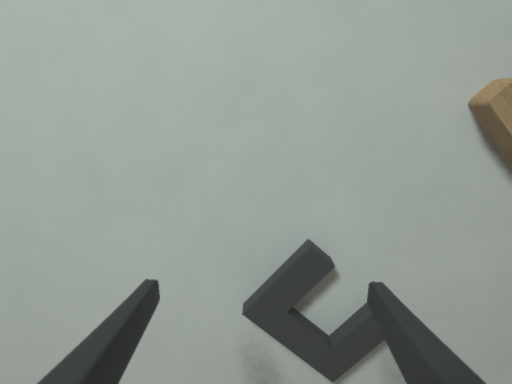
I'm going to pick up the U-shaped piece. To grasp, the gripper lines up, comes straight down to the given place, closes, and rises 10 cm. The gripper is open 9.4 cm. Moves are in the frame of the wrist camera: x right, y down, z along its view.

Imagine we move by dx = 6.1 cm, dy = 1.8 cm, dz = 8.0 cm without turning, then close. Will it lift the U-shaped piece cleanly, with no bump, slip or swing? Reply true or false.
false

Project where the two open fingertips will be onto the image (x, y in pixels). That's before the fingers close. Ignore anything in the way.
(280, 278) and (411, 280)

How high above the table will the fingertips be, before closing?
0.4 cm
